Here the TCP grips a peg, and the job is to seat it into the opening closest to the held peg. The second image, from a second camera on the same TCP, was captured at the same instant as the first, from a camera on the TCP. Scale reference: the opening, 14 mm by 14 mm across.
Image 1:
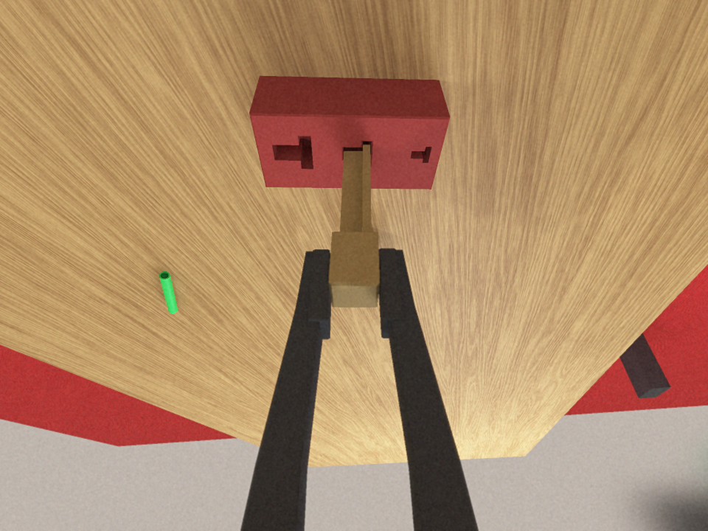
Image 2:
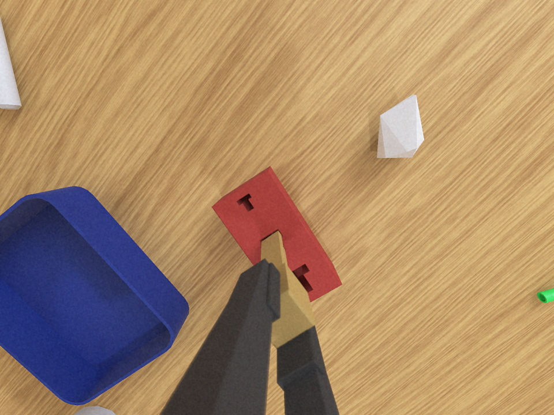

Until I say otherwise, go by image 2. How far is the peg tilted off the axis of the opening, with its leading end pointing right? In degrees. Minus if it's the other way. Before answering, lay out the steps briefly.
Leading end at [275, 243]
50 mm back along its center line: [278, 279]
If it were straight, that would be at [274, 278]
The difference has a component of 4.3 px right
At about 2.05 px/mm, that's 4.3 / 2.05 = 2.1 mm
Its back end leans asin(2.1 / 50) = 2° that way, so its leading end points left
Answer: -2

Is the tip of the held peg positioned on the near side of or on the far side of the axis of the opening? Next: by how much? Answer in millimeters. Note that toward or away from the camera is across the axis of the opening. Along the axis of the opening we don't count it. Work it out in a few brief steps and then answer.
Image 2: leading end at [275, 243], opening at [274, 244]
Image 1: leading end at [357, 155], opening at [357, 154]
Let g be the gap along the axis, d the offset away from image 2's camera, and s the offset to the right in image 2
s ≈ 0.6 mm
In image 2 it looks -0.3 mm out along the axis: 0.34 g + 0.94 d = -0.3
In image 1 it looks 0.9 mm out along the axis: 0.59 g - 0.5 d + 0.64 s = 0.9
Solving: g = 0.5 mm, d = -0.5 mm
Answer: 0.5 mm to the near side
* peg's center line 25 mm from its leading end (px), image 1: [356, 190]
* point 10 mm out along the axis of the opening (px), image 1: [357, 166]
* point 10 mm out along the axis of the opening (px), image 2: [274, 249]
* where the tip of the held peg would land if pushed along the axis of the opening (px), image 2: [275, 243]
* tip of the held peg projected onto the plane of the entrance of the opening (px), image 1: [357, 155]

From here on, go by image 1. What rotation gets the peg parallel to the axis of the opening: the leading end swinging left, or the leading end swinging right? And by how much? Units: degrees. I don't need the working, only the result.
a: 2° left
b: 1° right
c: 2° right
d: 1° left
a

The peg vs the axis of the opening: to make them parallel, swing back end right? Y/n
yes
